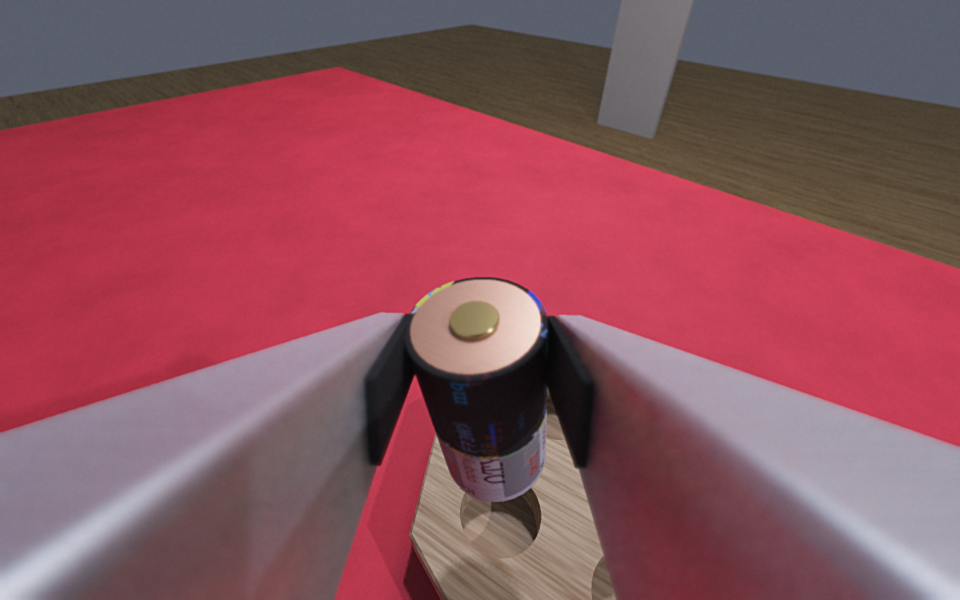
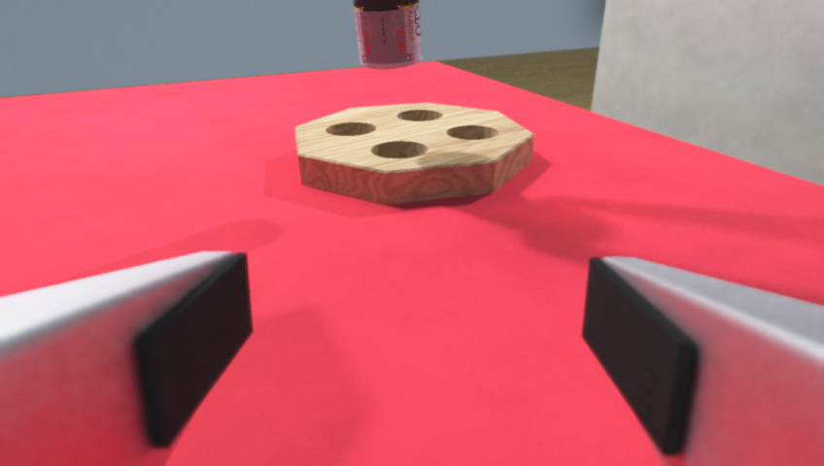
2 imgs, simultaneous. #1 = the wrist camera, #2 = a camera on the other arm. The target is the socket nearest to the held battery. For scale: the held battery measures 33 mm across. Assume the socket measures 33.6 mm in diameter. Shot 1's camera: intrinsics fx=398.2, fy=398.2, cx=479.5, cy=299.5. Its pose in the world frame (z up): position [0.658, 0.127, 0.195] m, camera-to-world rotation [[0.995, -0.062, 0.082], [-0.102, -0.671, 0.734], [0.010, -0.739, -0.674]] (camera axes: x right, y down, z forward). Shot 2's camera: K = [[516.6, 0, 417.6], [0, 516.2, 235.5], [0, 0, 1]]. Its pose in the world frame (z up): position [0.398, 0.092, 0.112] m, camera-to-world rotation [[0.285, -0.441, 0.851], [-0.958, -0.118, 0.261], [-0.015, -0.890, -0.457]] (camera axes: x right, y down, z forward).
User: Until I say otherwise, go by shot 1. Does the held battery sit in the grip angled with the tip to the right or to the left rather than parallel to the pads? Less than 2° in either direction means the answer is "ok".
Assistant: Right
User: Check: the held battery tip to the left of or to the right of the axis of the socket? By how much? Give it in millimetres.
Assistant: 3.9 mm left
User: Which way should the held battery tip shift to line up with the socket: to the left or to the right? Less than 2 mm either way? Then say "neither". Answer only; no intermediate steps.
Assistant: Right
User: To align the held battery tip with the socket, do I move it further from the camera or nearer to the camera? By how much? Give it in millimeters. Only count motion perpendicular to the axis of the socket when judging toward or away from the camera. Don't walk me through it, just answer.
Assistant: 0.7 mm nearer
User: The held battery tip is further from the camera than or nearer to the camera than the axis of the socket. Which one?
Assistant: Further
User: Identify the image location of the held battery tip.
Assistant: (495, 450)
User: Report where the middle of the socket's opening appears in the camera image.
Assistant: (500, 511)
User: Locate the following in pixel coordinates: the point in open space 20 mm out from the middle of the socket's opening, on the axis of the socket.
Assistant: (502, 491)
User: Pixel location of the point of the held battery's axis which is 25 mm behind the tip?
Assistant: (488, 408)
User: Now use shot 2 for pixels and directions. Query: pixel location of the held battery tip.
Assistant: (391, 61)
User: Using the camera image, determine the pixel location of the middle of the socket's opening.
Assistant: (399, 149)
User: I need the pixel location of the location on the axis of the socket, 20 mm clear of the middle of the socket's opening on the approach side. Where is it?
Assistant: (398, 115)
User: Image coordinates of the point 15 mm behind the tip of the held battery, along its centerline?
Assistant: (388, 31)
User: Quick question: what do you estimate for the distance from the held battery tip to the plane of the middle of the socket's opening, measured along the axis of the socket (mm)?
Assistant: 50.1
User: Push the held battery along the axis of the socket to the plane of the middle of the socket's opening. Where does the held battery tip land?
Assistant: (394, 151)
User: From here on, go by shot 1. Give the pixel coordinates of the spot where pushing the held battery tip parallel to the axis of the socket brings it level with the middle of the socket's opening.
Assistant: (491, 508)
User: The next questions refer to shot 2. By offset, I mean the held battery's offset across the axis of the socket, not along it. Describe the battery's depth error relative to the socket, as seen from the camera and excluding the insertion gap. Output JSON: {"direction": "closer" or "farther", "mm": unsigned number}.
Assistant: {"direction": "closer", "mm": 2.9}
